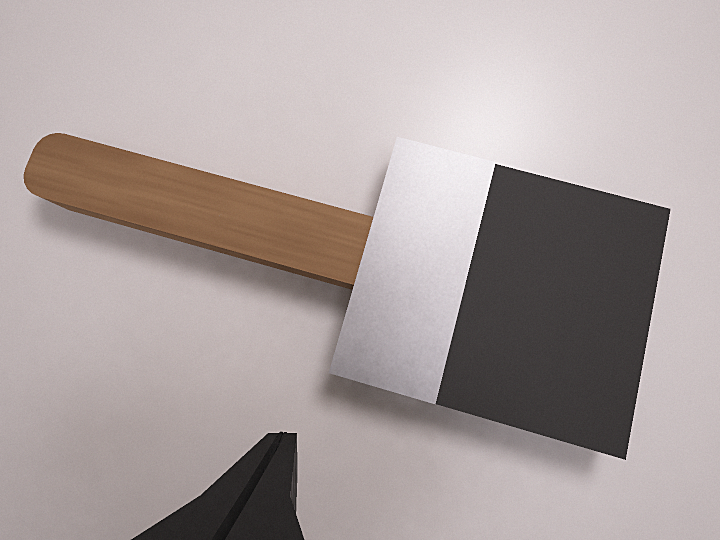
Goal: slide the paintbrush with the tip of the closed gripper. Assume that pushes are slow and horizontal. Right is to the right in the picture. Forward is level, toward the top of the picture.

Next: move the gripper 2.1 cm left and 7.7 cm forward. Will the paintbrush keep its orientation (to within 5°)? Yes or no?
No

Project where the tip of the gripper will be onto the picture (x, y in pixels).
[213, 148]

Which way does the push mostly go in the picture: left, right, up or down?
up

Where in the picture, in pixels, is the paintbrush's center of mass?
[396, 264]

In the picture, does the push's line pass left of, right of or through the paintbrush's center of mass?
Left of it

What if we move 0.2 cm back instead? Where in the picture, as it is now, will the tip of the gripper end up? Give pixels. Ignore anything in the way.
[283, 458]
